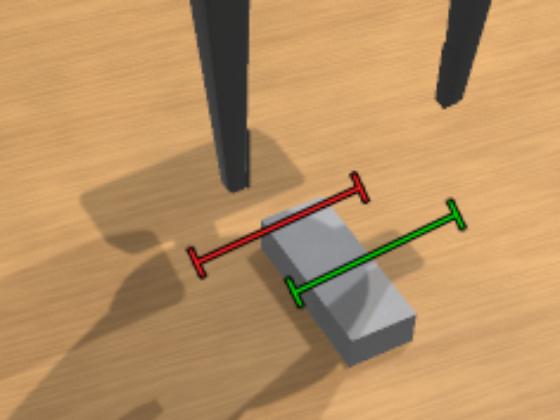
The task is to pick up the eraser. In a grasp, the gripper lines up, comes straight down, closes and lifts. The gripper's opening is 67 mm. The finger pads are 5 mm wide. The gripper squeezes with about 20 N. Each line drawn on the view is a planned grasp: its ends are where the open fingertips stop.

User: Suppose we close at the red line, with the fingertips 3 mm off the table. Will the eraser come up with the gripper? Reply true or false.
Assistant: false
